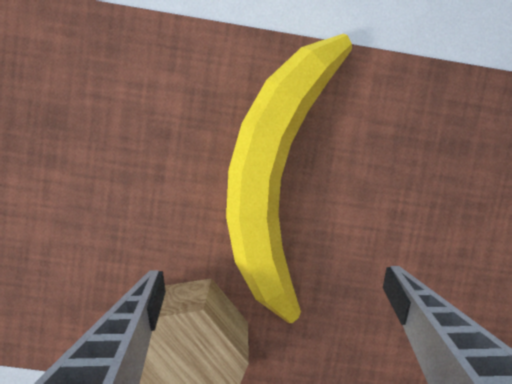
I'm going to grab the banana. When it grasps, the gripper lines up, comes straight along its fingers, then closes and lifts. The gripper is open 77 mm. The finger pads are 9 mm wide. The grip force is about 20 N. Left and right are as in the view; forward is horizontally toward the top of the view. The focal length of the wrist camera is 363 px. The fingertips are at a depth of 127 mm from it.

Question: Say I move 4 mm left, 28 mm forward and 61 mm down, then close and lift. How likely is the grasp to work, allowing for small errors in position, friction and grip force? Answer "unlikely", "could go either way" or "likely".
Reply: could go either way
